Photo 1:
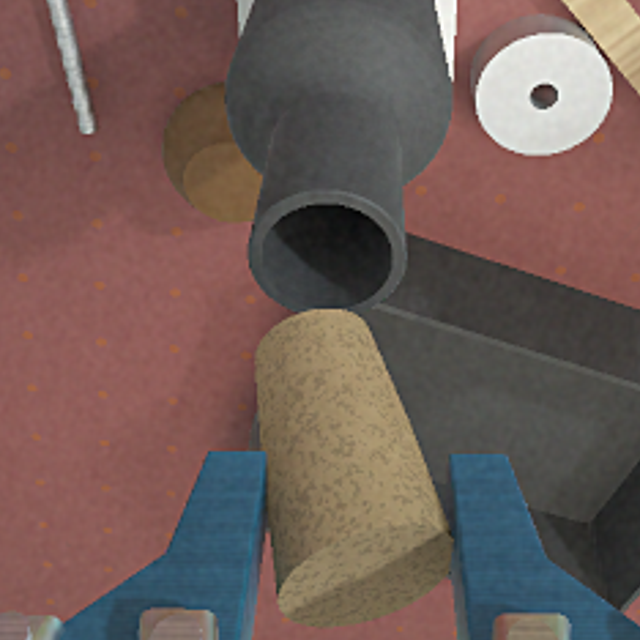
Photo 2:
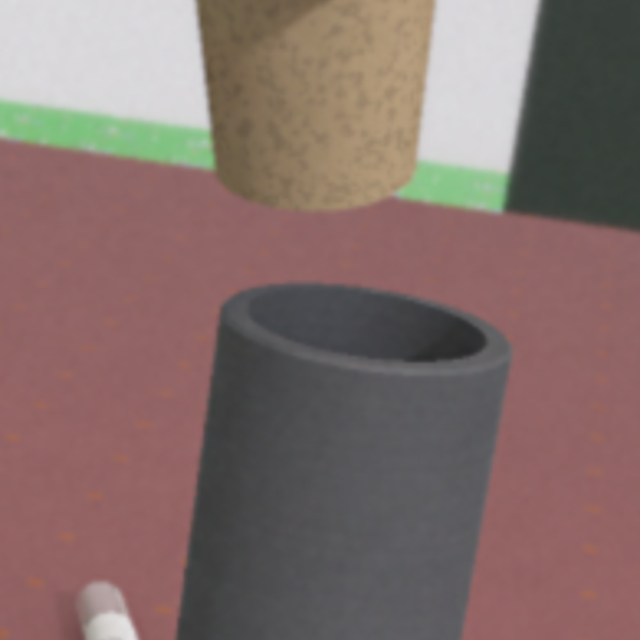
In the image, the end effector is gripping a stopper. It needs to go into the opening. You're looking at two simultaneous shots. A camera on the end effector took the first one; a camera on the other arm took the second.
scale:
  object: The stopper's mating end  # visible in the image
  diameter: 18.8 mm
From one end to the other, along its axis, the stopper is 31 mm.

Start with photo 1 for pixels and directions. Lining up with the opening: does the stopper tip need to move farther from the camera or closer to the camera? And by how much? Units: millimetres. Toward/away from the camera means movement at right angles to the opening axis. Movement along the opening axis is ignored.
6.0 mm closer

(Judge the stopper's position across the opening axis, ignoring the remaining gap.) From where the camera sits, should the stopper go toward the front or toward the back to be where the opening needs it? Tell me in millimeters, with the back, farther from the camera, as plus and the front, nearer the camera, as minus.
-6.0 mm

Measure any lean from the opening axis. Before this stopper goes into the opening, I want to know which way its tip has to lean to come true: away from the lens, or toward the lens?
Away from the lens

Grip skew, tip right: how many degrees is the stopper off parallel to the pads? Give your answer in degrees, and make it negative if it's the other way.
-15

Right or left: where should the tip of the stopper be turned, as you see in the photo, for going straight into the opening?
right

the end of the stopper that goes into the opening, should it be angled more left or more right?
right
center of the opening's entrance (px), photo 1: (327, 258)
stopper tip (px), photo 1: (313, 349)
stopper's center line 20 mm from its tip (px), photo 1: (347, 485)
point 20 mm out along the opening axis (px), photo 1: (319, 358)
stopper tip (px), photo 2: (314, 165)
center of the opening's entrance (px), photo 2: (365, 323)
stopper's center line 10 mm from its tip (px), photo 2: (314, 54)
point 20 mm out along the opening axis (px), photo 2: (402, 87)
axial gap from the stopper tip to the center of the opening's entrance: 12.5 mm
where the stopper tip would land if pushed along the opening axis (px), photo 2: (293, 309)
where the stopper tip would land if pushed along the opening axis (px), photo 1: (318, 289)

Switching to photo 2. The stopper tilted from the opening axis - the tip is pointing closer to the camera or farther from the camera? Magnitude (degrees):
15° farther

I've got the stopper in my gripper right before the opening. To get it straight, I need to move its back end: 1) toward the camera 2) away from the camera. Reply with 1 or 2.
2
